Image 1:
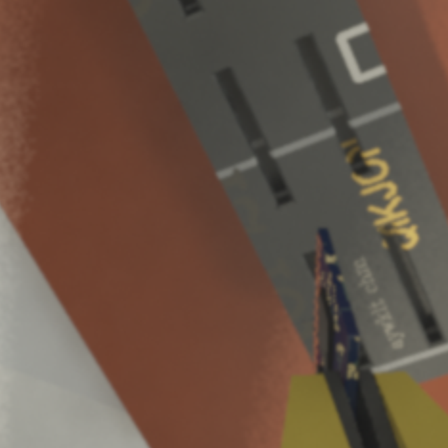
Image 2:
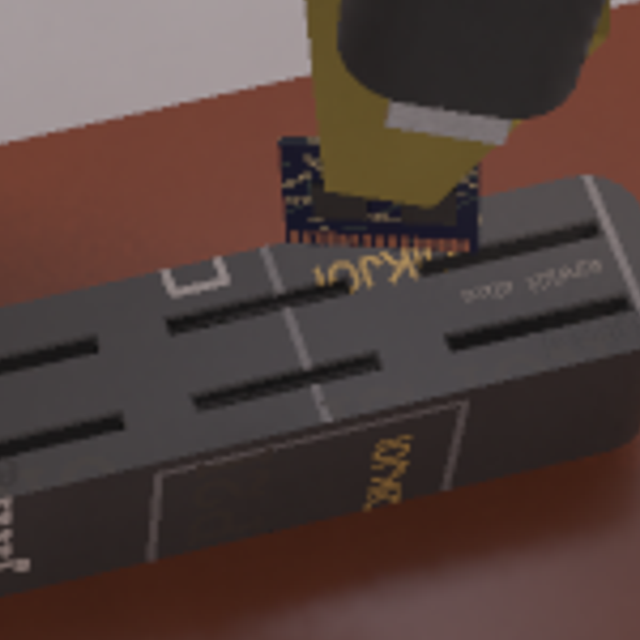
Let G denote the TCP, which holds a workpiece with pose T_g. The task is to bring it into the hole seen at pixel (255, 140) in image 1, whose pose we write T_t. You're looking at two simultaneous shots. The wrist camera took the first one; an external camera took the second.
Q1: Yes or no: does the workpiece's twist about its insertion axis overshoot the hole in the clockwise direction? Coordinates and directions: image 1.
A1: Yes
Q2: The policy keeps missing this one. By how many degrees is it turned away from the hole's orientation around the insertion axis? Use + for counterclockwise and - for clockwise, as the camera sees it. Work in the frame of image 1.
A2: -23°
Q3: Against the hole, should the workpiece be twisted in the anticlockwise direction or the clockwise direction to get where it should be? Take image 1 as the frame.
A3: anticlockwise
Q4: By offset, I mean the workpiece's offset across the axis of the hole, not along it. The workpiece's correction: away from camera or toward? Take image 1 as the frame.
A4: Toward the camera.
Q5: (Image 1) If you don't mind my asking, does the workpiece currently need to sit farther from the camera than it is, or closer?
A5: closer
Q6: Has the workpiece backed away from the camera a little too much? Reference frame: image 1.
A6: Yes
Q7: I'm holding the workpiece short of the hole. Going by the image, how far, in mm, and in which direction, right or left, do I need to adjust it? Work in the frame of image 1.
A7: 3.0 mm, left
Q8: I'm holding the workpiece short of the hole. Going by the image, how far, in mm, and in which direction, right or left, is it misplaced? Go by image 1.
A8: 3.0 mm, right
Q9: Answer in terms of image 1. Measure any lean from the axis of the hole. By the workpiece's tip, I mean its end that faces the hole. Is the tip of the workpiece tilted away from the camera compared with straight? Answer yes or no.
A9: yes
